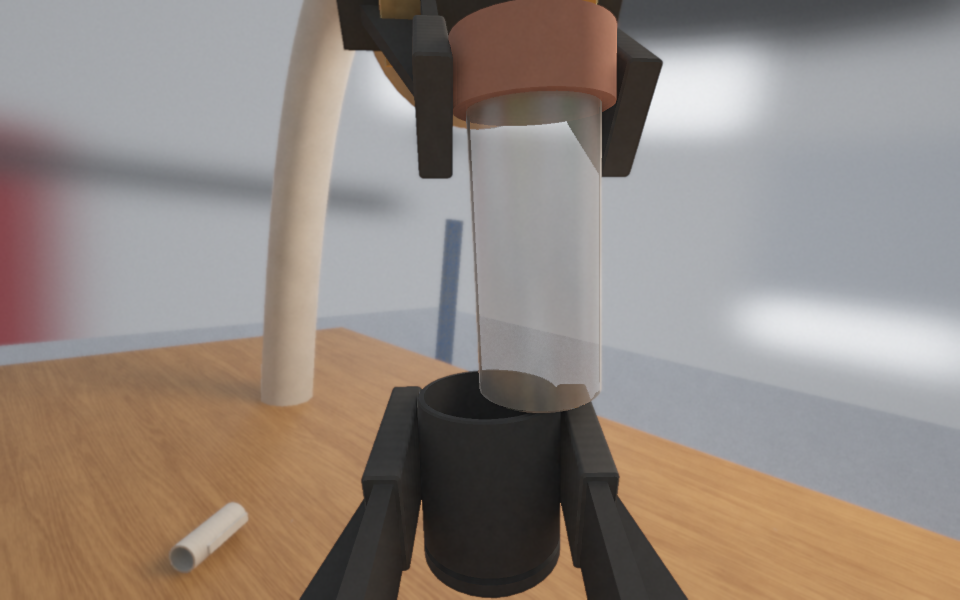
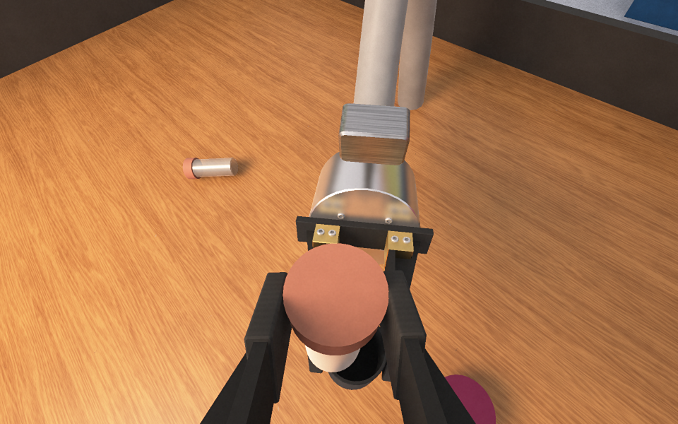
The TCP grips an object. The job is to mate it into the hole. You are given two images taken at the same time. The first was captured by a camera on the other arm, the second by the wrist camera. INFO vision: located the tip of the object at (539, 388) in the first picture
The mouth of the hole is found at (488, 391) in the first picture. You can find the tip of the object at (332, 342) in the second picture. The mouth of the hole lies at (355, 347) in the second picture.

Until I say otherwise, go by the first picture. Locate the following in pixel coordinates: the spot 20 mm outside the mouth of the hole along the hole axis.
(486, 306)

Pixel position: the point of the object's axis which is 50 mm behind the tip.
(533, 161)

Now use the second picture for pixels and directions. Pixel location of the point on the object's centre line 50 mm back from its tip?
(334, 312)

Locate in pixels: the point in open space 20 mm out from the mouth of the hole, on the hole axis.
(357, 339)

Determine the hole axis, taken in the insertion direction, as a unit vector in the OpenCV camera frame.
[-0.02, 0.55, 0.83]

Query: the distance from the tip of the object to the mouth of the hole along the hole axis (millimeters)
1 mm

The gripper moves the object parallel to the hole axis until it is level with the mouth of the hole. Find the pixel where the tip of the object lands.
(333, 342)

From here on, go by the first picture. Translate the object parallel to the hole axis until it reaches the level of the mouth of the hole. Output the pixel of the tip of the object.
(539, 392)

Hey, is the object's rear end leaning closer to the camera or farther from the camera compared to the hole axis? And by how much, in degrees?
closer, 2 degrees

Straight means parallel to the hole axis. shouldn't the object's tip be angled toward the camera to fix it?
yes

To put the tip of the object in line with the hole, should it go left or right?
left

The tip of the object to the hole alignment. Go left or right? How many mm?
left, 12 mm

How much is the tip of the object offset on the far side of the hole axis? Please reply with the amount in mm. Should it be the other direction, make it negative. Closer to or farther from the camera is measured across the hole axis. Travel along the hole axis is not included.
-1

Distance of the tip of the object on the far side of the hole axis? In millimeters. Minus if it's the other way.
-1

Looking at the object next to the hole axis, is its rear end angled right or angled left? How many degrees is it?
left, 1 degree

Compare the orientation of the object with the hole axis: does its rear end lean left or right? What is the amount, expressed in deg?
left, 1 degree
